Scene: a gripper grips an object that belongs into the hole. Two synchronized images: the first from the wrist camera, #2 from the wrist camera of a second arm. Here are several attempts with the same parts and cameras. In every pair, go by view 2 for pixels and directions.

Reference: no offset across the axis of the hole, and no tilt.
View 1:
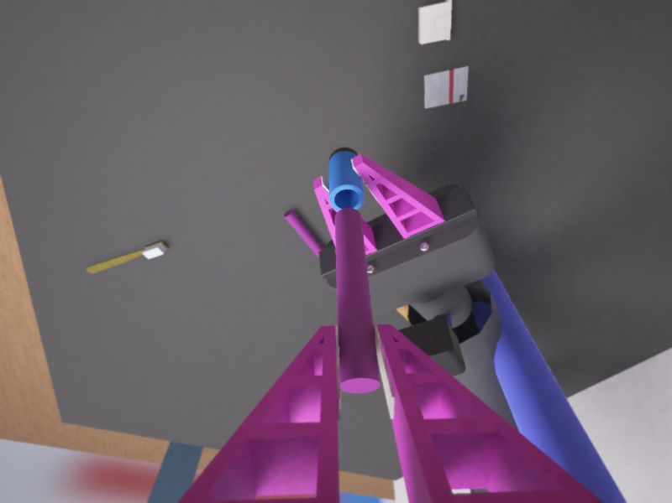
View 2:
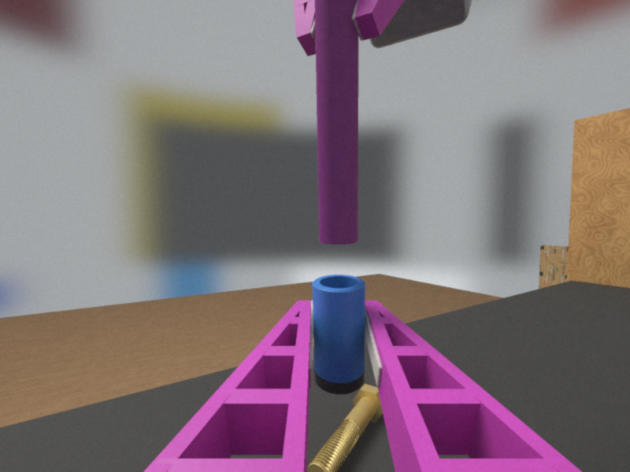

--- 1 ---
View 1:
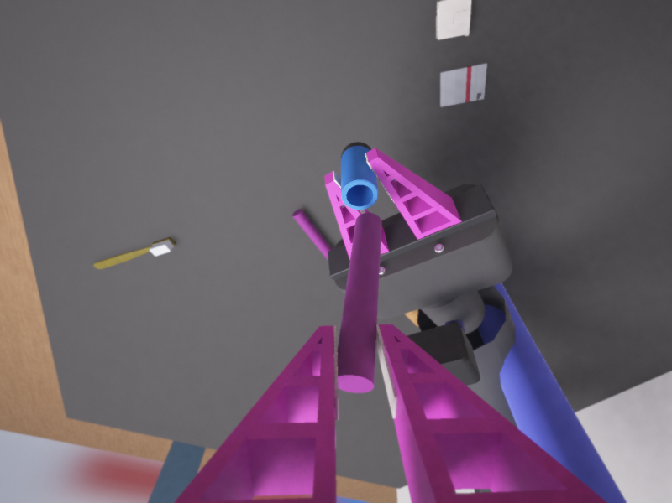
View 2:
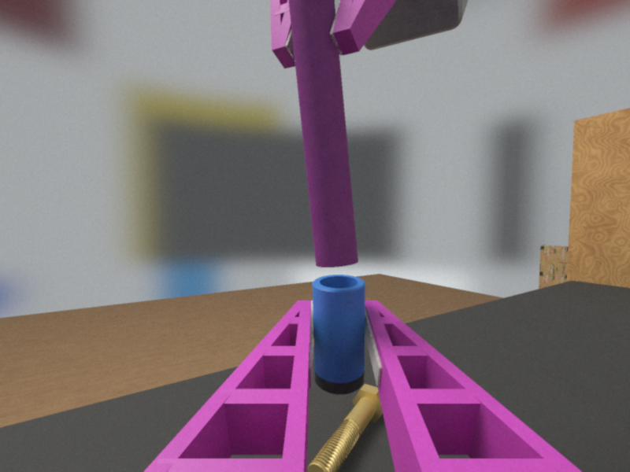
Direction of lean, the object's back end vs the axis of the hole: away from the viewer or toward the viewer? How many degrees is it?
5 degrees away
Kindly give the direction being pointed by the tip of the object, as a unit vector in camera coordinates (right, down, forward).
[0.10, 0.99, 0.08]

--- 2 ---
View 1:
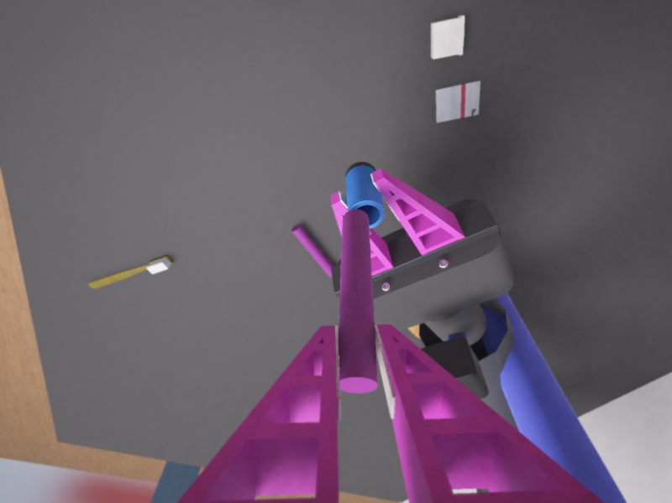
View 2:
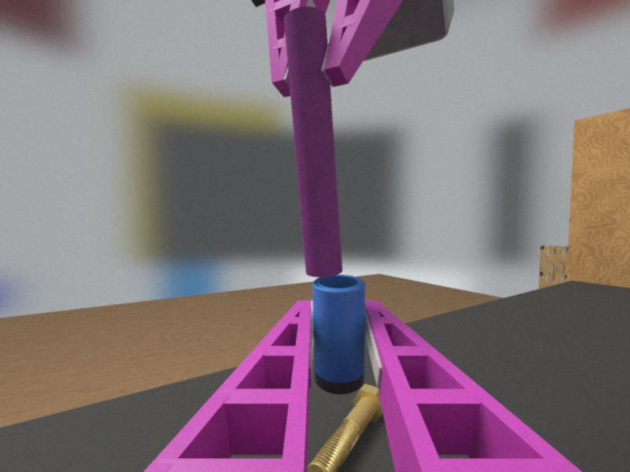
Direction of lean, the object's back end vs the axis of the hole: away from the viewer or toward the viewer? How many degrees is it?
1 degree away
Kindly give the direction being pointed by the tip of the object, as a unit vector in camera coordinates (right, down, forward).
[0.08, 0.98, 0.17]
